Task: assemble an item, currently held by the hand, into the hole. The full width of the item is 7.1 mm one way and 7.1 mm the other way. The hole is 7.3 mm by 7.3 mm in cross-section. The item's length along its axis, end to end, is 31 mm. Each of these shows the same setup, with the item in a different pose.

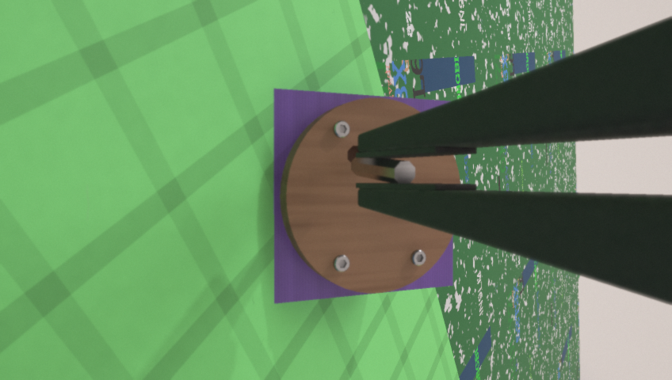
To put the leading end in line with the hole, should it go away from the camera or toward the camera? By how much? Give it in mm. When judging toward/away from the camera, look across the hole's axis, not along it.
away, 2.0 mm

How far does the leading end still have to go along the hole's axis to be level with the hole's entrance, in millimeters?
6.7 mm

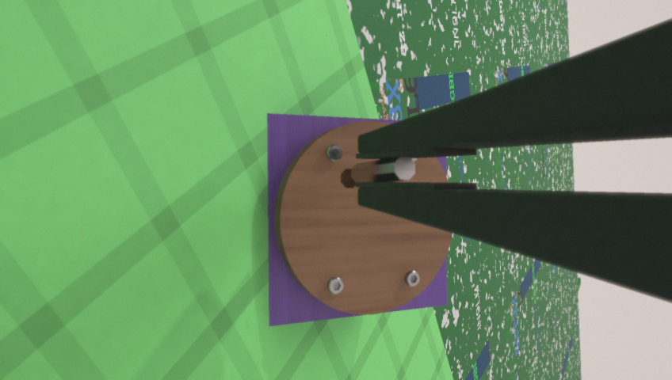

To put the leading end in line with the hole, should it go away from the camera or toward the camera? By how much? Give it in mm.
0.0 mm

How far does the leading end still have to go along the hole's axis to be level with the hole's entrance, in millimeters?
9.5 mm

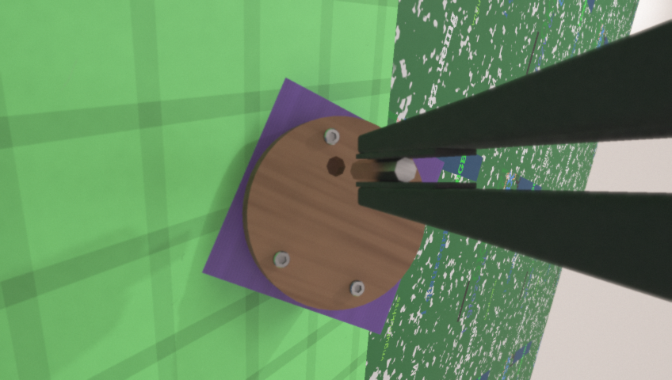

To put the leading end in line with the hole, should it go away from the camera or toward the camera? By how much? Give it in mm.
toward, 3.7 mm

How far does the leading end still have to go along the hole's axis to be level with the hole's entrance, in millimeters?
13.0 mm

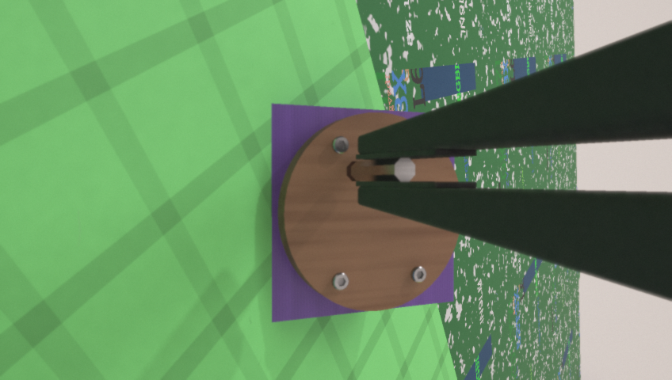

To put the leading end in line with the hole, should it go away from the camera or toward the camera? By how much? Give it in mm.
0.0 mm

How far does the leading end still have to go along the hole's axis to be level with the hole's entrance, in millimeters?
3.8 mm

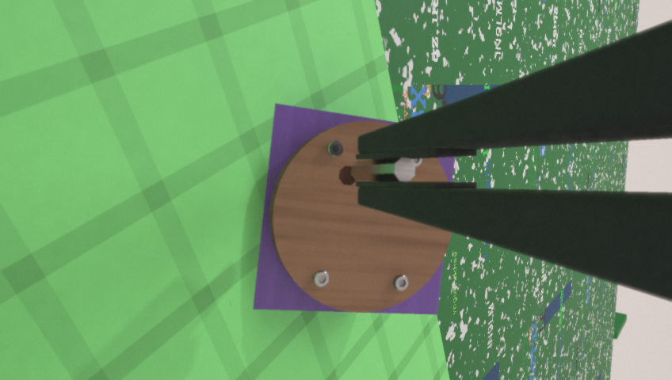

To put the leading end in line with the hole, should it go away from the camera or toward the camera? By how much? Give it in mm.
toward, 0.6 mm

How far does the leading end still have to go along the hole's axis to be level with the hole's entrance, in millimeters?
11.6 mm

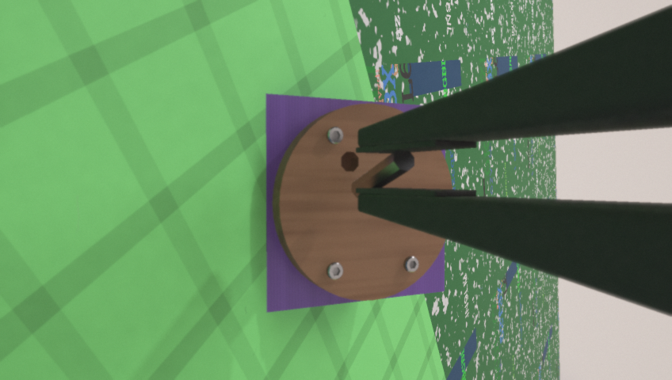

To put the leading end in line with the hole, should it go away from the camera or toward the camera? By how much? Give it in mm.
toward, 0.9 mm

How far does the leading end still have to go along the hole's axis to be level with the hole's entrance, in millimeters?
6.6 mm
